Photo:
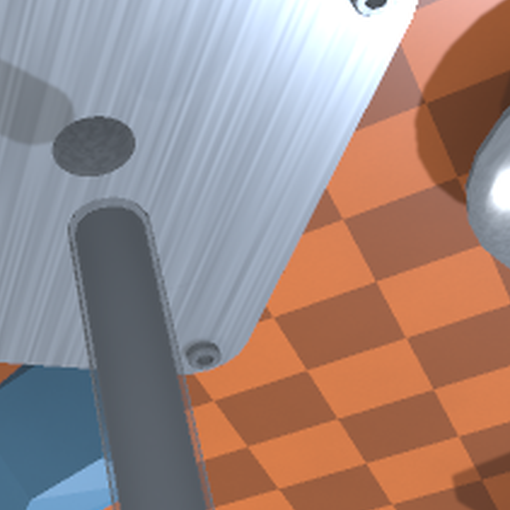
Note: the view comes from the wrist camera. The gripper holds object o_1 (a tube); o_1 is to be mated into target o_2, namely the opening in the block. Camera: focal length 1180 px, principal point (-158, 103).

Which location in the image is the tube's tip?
(107, 219)

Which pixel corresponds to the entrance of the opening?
(93, 147)

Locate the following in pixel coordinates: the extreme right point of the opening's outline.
(135, 139)

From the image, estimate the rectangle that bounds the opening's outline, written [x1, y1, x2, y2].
[52, 116, 135, 176]

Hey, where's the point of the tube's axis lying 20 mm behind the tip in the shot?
(138, 378)

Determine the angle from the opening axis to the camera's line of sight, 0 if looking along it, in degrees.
44

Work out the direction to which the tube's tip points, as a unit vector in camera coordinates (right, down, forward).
[0.00, -0.74, 0.67]

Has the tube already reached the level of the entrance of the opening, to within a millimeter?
no

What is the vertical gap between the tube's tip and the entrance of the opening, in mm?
11.2

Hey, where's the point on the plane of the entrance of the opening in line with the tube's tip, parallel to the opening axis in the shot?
(93, 152)

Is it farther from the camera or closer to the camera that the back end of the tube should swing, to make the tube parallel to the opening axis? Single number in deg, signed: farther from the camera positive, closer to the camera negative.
-7

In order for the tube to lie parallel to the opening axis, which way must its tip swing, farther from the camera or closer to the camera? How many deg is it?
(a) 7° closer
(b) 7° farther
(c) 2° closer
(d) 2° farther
b

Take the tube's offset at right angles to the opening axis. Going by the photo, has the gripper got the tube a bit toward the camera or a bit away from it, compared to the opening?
A bit away from the camera, 0.8 mm.

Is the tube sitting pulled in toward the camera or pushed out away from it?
Pushed out away from the camera, 0.8 mm.
